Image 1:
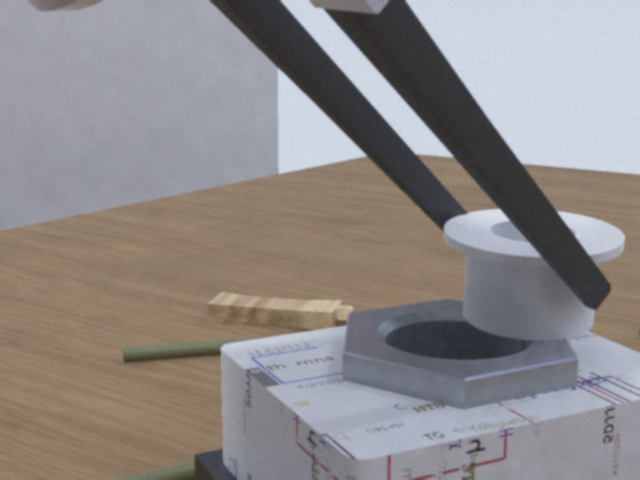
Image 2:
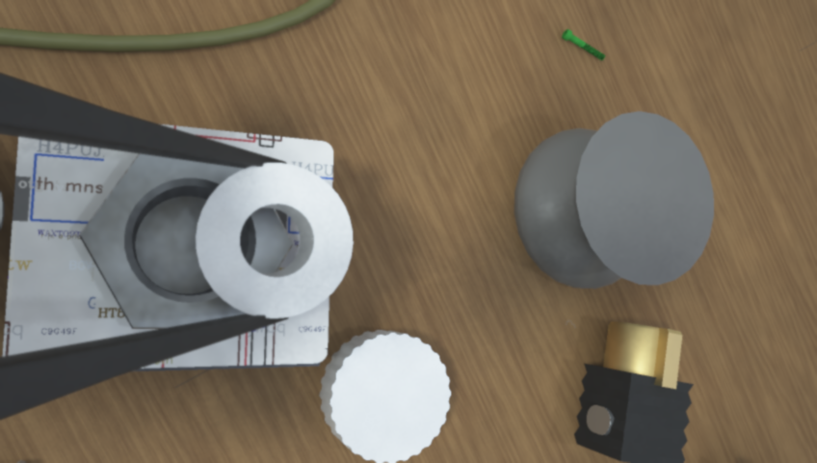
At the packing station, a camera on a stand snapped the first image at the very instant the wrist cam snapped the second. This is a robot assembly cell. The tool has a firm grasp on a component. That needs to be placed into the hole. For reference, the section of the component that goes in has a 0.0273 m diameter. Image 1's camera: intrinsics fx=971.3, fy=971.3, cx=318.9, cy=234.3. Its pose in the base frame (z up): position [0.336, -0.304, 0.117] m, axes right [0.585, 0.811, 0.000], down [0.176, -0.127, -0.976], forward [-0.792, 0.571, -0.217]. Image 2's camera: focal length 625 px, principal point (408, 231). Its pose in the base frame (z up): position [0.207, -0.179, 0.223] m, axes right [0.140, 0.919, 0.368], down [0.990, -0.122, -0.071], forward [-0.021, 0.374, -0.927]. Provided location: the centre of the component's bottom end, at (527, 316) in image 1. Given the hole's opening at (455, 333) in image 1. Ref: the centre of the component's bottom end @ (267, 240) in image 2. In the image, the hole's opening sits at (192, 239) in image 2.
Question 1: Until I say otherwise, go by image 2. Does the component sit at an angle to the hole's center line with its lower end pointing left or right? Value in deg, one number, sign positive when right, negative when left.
2
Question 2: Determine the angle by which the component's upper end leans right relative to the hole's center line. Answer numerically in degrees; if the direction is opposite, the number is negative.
-2
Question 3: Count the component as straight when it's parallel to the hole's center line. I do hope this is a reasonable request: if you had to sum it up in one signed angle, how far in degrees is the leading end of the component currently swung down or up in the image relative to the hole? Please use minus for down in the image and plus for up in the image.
+3°
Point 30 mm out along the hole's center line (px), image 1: (459, 189)
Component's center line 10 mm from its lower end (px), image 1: (530, 271)
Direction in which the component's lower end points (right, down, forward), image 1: [0.00, 0.96, 0.28]
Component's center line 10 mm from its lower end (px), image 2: (272, 240)
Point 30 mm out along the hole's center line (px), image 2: (199, 231)
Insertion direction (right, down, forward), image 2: [-0.37, 0.07, 0.93]
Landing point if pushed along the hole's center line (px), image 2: (266, 240)
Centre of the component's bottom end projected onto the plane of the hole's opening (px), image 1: (527, 320)
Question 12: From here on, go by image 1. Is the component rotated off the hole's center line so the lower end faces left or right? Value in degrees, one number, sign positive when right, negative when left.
-1
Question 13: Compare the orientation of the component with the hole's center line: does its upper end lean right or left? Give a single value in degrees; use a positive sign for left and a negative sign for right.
-1
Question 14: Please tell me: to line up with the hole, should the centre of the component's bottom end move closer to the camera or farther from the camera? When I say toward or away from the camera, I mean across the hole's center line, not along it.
Closer
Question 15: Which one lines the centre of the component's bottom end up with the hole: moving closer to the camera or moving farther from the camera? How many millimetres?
11.6 mm closer
